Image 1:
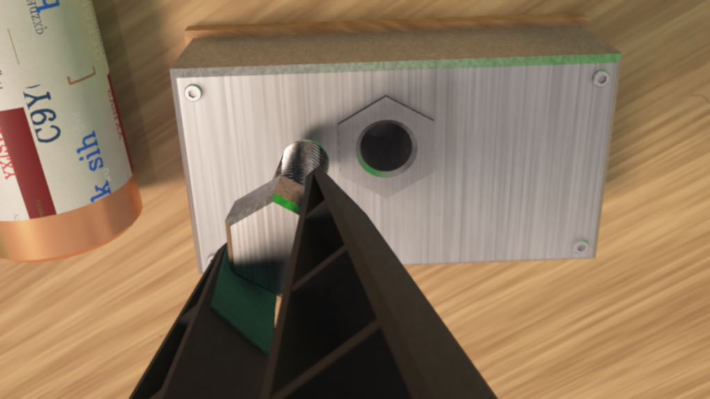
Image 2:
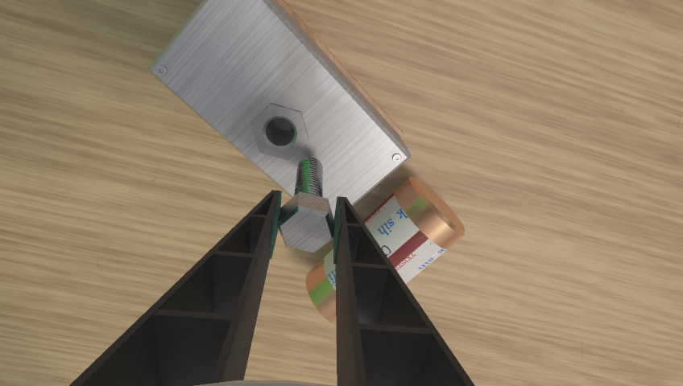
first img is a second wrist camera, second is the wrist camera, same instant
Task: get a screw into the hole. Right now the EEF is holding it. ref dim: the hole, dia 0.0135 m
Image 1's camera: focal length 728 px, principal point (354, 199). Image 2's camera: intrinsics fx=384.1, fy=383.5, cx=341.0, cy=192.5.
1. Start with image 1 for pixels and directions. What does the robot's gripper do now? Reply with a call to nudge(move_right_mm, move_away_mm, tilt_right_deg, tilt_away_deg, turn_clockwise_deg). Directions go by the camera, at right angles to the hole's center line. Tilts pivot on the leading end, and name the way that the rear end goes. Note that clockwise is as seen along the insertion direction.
nudge(20.3, 0.5, 4, 4, 0)
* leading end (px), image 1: (305, 161)
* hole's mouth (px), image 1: (386, 149)
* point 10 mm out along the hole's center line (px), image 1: (389, 164)
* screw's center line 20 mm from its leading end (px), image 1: (296, 191)
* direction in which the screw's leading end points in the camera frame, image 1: [0.05, -0.38, 0.93]
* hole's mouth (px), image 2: (279, 133)
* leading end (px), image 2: (310, 167)
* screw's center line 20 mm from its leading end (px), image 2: (308, 189)
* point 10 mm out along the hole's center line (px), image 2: (277, 139)
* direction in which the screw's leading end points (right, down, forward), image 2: [-0.04, -0.52, 0.86]
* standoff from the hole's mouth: 6.6 mm
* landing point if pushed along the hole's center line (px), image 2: (310, 162)
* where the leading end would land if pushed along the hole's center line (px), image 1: (306, 151)
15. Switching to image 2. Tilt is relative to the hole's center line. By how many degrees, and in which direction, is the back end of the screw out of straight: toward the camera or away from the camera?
5.2°, away from the camera
